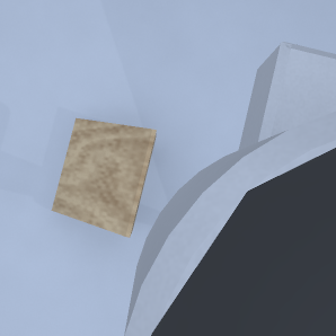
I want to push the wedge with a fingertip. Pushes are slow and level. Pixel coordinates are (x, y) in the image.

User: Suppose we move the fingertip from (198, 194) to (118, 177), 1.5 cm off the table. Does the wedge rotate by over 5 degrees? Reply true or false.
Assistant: false

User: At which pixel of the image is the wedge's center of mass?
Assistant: (113, 176)
